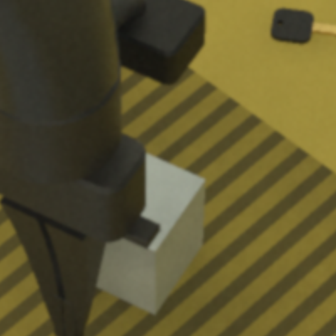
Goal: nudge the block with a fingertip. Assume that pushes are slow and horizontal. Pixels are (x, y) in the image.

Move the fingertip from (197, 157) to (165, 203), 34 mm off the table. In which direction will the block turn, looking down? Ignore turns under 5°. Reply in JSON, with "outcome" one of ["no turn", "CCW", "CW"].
{"outcome": "no turn"}
